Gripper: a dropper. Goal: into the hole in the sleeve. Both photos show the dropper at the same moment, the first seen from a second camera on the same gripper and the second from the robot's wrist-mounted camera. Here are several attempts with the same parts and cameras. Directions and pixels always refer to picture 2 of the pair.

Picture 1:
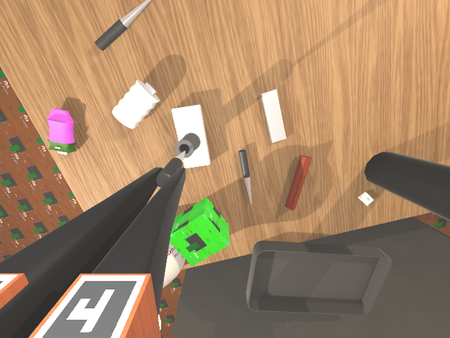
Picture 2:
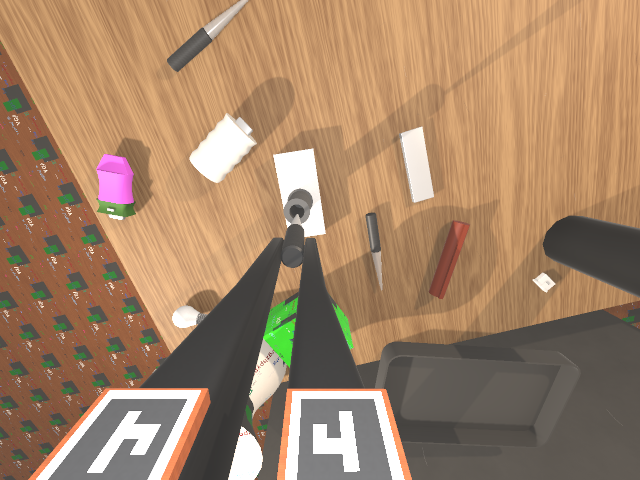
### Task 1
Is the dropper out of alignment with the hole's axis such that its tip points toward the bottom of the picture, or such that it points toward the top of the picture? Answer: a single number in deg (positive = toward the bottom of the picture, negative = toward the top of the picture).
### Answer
0
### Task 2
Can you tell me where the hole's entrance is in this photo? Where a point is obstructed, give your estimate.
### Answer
(296, 211)

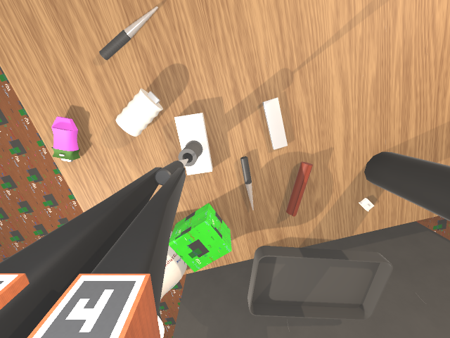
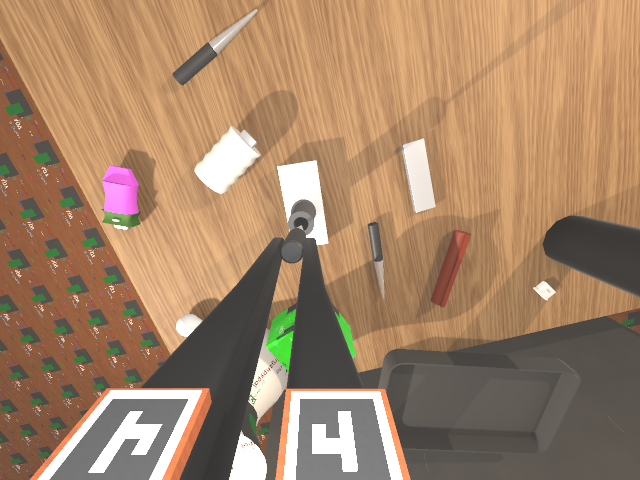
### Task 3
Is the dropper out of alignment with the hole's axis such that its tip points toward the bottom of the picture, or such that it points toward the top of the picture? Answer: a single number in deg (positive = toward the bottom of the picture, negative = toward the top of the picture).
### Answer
7
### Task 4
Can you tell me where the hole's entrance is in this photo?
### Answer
(301, 224)

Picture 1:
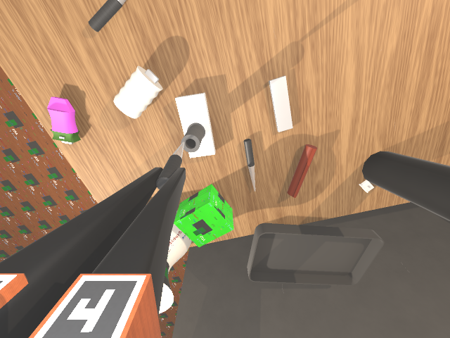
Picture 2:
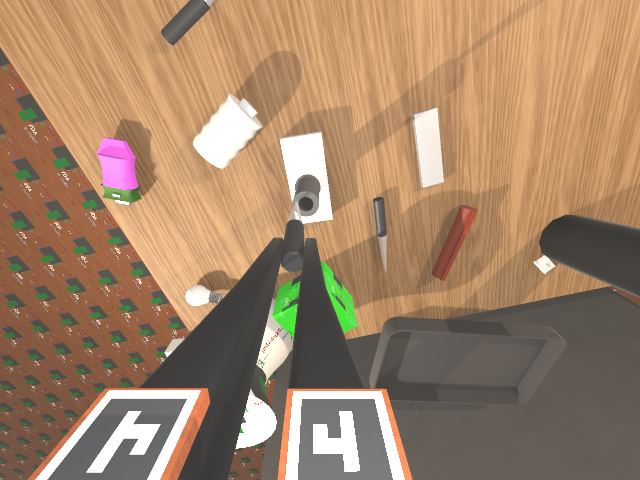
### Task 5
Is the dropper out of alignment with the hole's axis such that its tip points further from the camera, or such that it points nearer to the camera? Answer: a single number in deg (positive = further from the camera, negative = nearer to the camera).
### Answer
1
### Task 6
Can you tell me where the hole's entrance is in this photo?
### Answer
(305, 204)

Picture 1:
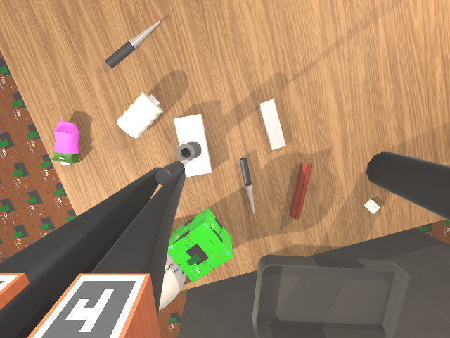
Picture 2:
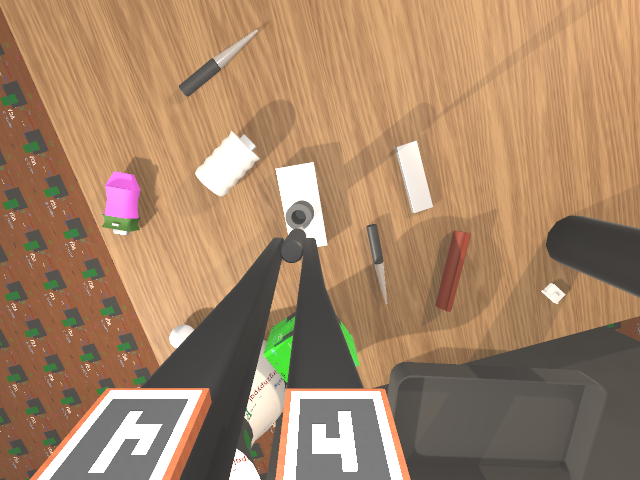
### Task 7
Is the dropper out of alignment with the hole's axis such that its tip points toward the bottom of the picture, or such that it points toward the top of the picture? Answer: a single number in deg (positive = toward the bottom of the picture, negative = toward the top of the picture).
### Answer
0
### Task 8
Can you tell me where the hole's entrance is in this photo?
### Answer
(298, 217)

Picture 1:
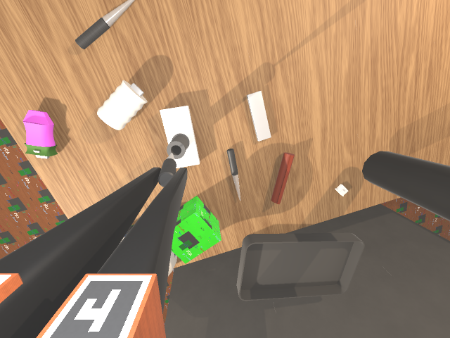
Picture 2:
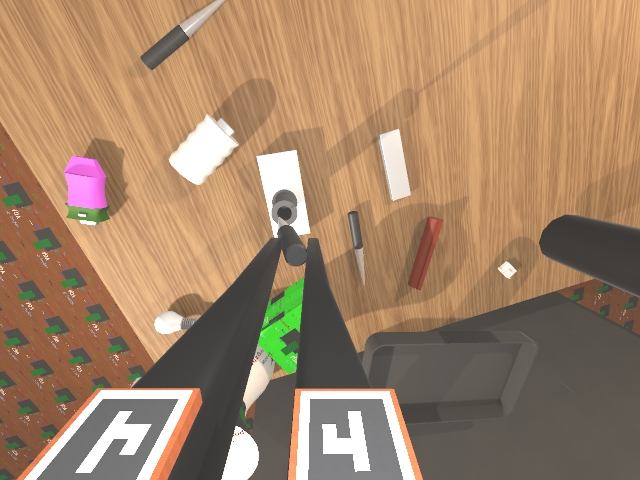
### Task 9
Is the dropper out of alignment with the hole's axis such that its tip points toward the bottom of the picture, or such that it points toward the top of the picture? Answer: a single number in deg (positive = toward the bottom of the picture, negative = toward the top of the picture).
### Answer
2
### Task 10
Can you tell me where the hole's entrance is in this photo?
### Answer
(284, 213)

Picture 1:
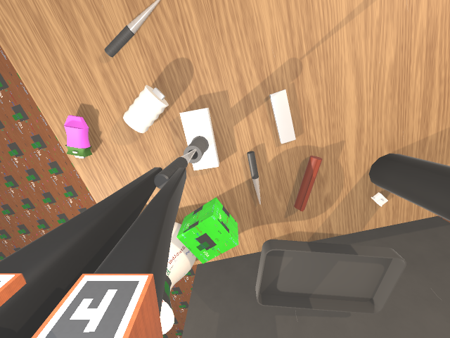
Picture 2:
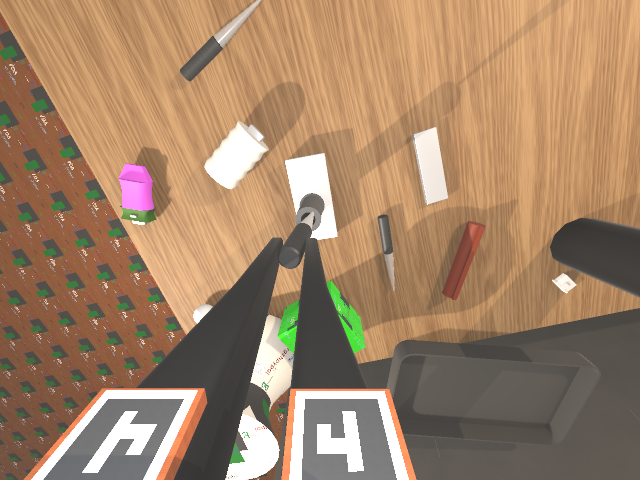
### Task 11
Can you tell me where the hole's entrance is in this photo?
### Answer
(308, 219)
